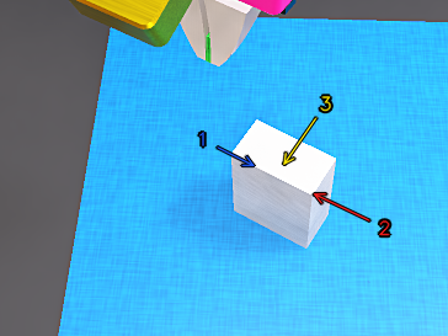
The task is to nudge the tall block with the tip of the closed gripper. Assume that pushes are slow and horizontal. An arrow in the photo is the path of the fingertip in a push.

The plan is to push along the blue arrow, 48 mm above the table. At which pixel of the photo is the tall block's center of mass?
(282, 186)

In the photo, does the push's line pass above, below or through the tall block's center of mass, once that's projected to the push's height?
Through it

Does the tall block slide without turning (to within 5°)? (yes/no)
yes
